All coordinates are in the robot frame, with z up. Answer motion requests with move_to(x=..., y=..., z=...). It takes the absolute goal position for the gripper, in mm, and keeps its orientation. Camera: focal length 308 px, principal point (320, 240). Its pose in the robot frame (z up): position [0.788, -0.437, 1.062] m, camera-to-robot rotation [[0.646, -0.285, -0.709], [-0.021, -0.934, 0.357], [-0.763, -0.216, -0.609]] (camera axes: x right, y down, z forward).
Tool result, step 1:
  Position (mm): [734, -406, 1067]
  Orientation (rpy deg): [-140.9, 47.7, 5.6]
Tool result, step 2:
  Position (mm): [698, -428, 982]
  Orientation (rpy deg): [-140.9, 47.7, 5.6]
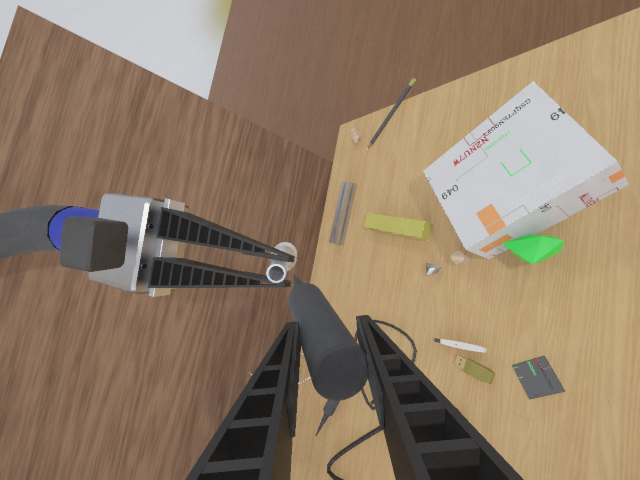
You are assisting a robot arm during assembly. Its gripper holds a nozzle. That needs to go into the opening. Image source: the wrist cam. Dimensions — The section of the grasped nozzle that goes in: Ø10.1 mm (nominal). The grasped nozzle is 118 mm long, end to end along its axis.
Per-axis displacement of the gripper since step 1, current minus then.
[-36, -22, -85]

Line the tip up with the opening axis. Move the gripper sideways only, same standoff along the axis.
move_to(x=690, y=-428, z=992)
